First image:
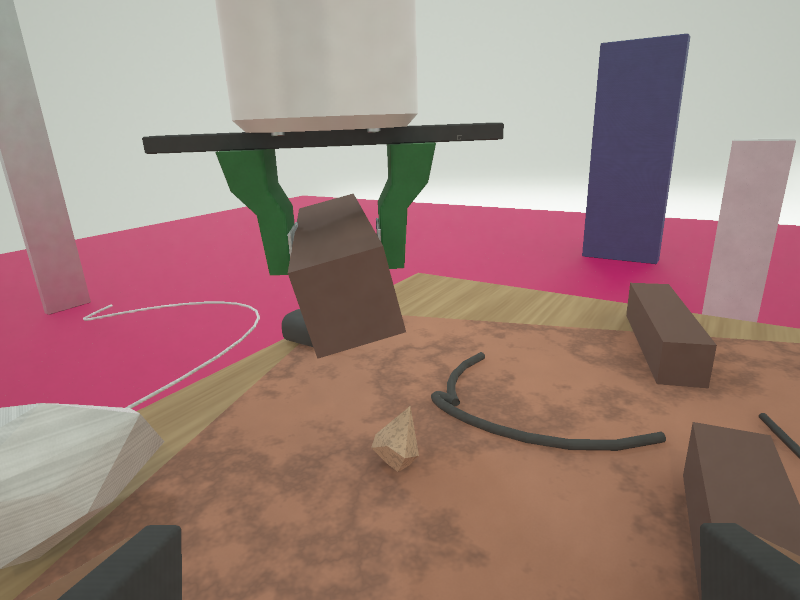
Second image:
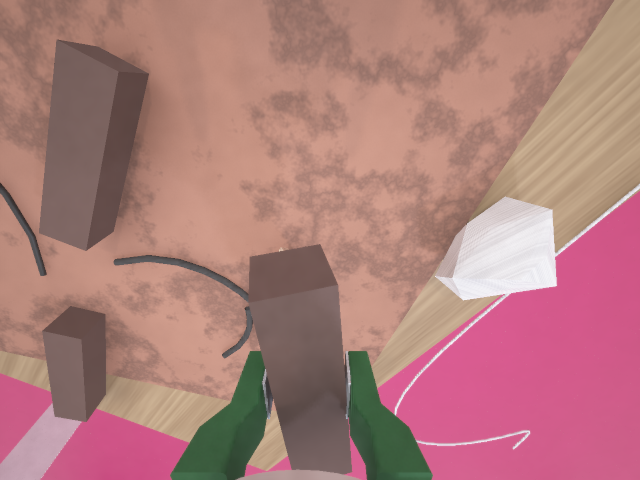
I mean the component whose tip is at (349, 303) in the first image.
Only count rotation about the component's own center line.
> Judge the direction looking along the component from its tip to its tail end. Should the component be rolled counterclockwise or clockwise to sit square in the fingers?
clockwise

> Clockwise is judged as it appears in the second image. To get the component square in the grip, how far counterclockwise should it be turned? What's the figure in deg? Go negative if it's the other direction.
-12

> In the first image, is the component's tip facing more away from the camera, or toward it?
toward

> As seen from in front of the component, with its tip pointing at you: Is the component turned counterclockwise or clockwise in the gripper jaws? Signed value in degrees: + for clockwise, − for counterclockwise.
-12

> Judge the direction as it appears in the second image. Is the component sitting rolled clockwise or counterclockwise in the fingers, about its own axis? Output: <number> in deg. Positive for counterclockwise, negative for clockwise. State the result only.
+12
